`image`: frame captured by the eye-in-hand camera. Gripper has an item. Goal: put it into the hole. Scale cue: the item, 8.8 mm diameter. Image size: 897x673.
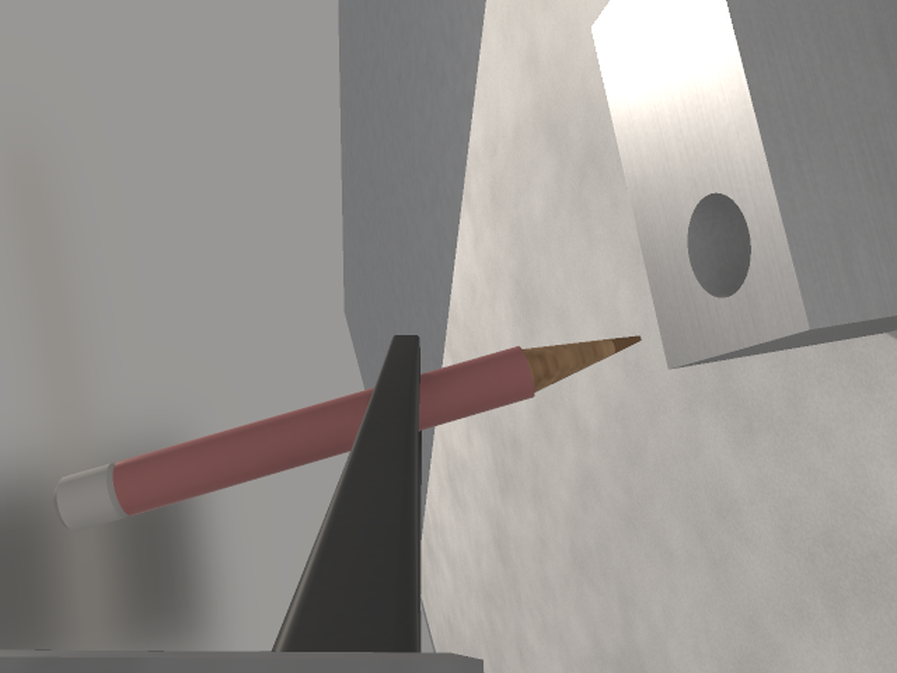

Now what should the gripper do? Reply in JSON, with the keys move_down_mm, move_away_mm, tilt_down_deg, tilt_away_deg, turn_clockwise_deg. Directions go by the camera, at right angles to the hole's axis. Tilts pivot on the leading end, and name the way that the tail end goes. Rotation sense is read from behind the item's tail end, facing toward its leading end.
{"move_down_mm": -13.1, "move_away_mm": -8.3, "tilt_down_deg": -8, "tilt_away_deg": -10, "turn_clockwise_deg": 0}
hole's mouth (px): x=717, y=246
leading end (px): x=640, y=338
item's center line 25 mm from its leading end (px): x=497, y=379
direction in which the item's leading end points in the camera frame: [0.96, -0.27, 0.08]
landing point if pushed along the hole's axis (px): x=698, y=329
